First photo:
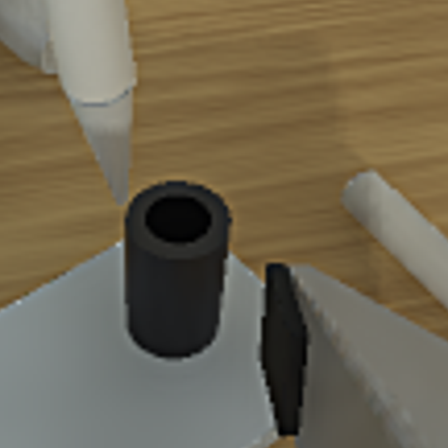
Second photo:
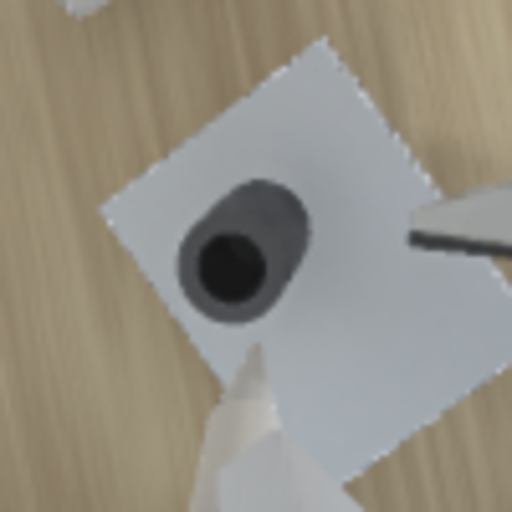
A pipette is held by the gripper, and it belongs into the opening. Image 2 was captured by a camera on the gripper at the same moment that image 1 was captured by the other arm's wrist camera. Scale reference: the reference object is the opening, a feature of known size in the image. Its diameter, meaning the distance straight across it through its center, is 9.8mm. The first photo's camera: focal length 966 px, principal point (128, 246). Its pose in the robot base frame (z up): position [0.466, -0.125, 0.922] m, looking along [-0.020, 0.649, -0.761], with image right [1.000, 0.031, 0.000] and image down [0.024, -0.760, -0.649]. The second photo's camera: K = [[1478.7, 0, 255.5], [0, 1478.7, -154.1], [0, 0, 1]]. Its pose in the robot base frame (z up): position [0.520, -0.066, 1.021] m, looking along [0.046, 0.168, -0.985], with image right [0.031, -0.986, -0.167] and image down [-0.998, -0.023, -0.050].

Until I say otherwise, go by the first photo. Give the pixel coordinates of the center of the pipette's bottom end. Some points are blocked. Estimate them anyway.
(121, 200)
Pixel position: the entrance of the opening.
(178, 218)
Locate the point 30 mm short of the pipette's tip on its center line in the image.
(90, 38)
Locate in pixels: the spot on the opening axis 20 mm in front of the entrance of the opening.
(184, 117)
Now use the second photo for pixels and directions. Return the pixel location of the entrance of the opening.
(231, 268)
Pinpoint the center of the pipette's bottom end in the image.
(256, 349)
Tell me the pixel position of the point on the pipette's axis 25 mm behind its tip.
(243, 436)
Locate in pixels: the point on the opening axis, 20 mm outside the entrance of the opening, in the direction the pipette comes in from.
(202, 305)
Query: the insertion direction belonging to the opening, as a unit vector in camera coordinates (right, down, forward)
[0.17, 0.05, 0.98]
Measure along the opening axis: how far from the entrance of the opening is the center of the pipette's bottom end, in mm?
9.3 mm
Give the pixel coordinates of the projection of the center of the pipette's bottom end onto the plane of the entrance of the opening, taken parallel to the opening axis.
(267, 329)
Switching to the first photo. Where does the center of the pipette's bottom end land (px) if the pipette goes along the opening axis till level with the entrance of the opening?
(122, 244)
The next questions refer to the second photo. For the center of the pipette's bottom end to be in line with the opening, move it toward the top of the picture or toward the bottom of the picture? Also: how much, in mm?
up, 8.2 mm
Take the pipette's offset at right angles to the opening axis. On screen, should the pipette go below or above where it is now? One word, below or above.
above
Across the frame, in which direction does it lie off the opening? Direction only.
right
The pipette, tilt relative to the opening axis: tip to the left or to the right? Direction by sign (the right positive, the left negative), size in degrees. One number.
-6
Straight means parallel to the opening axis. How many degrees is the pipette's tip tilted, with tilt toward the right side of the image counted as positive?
-6°
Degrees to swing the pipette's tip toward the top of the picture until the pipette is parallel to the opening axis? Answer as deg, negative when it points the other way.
-6
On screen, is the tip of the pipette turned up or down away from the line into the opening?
up
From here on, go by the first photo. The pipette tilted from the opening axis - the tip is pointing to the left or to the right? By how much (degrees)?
right, 6 deg
